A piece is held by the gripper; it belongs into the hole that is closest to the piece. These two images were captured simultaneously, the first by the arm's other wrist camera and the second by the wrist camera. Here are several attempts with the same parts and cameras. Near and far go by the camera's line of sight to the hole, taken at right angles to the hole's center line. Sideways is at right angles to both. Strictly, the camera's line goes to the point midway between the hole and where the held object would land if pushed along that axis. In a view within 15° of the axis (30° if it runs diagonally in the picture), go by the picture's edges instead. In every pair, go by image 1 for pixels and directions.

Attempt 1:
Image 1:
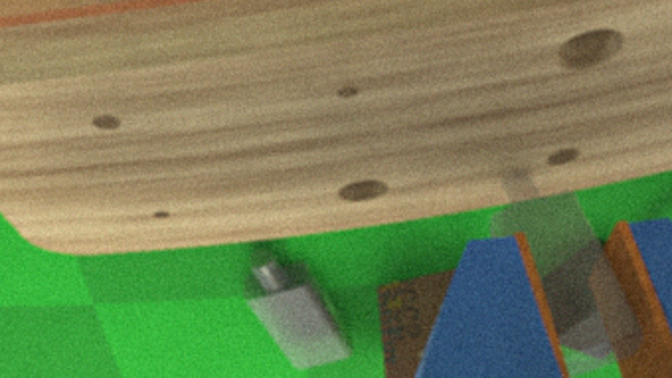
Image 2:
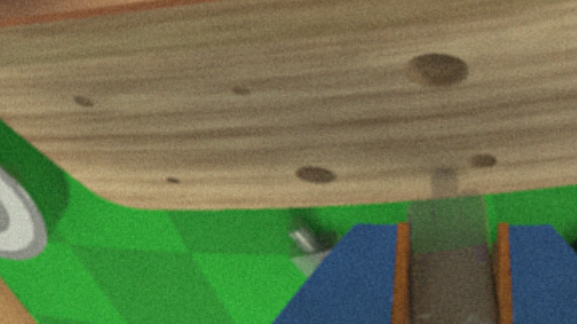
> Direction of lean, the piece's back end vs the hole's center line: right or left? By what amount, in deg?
11° right

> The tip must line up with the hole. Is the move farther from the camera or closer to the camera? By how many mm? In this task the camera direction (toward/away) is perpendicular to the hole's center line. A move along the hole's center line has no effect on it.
2 mm closer

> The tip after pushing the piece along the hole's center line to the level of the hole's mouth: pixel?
(515, 174)

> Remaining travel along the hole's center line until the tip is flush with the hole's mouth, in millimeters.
1 mm

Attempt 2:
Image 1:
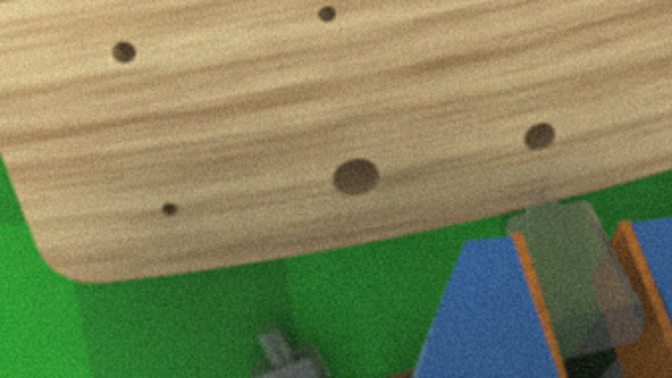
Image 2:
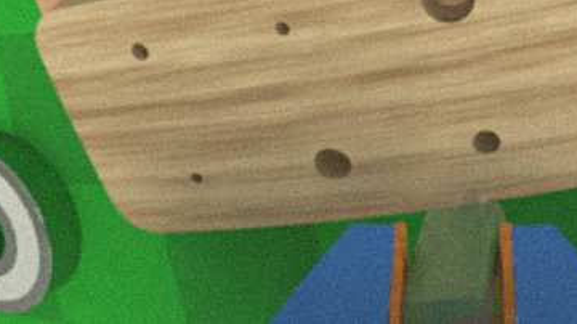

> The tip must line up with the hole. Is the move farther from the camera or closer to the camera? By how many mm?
3 mm closer

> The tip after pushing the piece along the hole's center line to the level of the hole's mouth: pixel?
(521, 160)

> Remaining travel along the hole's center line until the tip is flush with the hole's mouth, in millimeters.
10 mm

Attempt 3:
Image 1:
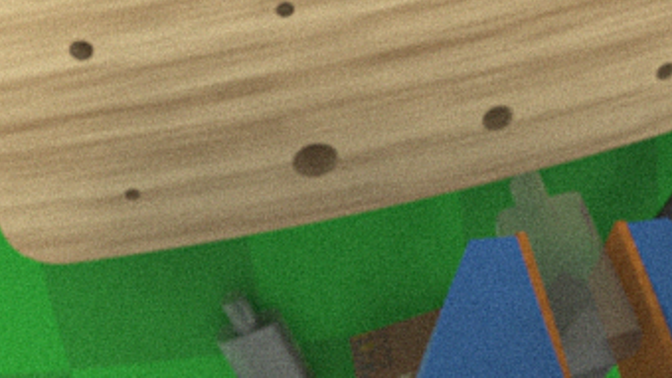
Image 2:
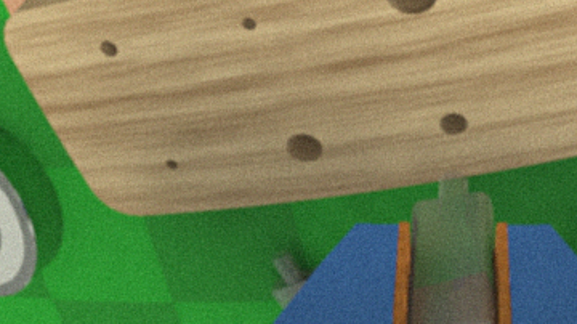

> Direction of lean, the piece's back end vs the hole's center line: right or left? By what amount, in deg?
0°

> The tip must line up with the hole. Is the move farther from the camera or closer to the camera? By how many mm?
0 mm

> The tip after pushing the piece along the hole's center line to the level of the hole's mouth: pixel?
(497, 118)

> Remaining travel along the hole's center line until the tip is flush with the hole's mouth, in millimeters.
14 mm
